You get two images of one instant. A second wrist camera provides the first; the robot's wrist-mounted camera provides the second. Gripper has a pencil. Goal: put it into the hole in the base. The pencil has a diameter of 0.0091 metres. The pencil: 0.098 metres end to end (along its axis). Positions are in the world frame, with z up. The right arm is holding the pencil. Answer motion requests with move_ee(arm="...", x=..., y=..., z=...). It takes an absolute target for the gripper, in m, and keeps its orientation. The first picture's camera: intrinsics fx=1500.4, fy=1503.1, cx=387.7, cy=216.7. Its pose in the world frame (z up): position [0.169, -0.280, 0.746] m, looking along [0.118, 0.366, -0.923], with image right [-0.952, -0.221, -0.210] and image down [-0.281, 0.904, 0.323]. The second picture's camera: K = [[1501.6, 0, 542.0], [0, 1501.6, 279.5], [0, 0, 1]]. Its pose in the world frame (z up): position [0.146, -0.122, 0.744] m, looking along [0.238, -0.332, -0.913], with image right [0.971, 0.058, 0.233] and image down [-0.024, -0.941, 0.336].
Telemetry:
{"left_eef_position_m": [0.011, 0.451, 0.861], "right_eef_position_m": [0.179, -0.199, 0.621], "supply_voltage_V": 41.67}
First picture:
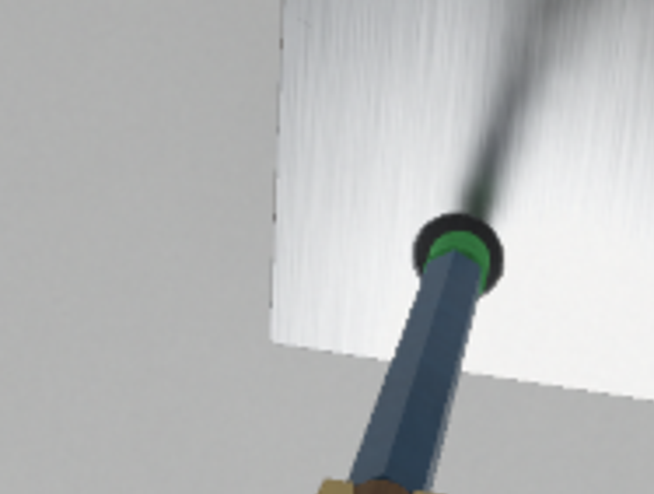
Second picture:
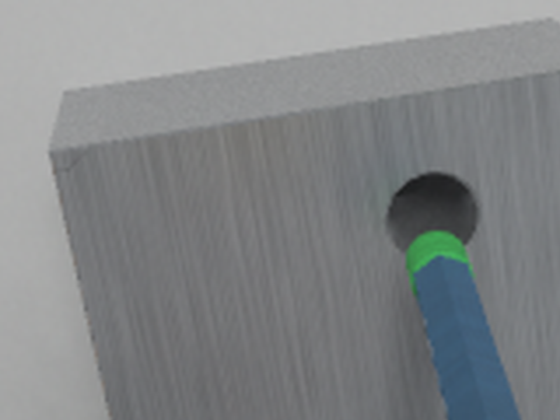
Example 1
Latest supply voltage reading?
41.67 V
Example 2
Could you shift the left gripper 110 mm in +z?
move_ee(arm="left", x=0.011, y=0.451, z=0.971)
